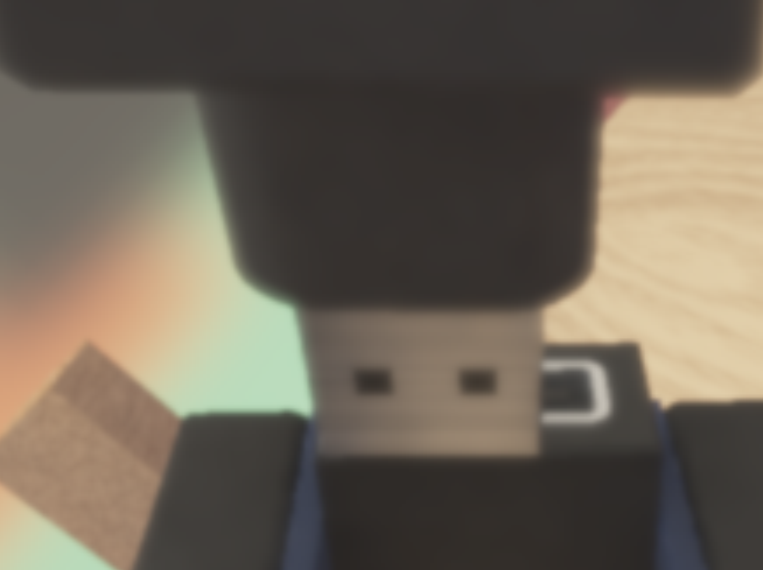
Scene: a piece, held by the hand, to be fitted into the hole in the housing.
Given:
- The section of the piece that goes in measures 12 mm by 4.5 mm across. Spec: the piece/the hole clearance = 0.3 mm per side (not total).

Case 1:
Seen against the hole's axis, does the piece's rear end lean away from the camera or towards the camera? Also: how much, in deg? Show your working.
If it were straight, the piece would be seen about 56° from end-on
It's seen about 44° from end-on
Its rear end leans 56 - 44 = 12° towards the camera, so its leading end points away from the camera
Final answer: 12° towards
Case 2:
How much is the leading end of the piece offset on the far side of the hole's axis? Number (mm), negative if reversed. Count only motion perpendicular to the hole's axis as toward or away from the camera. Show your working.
Leading end at (433, 428), hole at (488, 393)
Gap along the axis ≈ 0.6 mm
Pushed straight in, it lands at (433, 437)
Its miss has a component of 42.4 px towards the camera
Scale that way ≈ 9.72 px/mm
Offset = 42.4 / 9.72 = 4.4 mm
Final answer: -4.4
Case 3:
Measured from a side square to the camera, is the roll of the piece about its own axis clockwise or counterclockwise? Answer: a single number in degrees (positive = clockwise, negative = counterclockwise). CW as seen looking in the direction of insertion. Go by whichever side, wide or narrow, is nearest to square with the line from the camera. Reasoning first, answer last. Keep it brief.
Across its leading end, its midline runs from (323, 428) to (540, 427)
Square to the camera, that would run from (323, 434) to (539, 422)
So it's rolled about 4° clockwise
Final answer: 4
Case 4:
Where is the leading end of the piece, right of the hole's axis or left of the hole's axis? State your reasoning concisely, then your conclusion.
Leading end at (433, 428), hole at (488, 393)
Gap along the axis ≈ 0.6 mm
Pushed straight in, it lands at (433, 437)
Its miss has a component of 57.6 px left
Scale that way ≈ 17.49 px/mm
Offset = 57.6 / 17.49 = 3.3 mm
Final answer: Left
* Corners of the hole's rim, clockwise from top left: (382, 372), (590, 368), (598, 414), (379, 419)
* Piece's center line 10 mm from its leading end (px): (421, 287)
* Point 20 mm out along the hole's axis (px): (472, 42)
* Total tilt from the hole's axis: 12°
